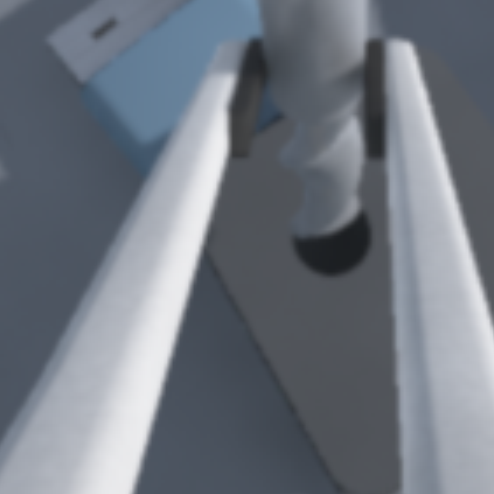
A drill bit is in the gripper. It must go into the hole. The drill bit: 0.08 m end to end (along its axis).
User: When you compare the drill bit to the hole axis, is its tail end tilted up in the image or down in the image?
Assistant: up
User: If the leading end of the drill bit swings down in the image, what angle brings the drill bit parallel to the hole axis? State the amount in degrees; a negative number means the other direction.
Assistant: -3
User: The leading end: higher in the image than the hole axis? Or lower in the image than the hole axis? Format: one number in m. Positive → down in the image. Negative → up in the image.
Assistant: 0.0001
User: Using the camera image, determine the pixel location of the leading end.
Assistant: (323,216)
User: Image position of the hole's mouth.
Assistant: (332,234)
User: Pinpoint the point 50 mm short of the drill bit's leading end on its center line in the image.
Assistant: (315,60)
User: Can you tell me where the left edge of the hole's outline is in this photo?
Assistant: (291,234)
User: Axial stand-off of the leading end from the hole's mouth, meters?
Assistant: Hard to tell from nearly end-on: roughly 0.0020 to 0.0220 m. A side view would settle it.
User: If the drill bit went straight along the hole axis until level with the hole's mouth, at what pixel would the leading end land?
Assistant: (325,235)
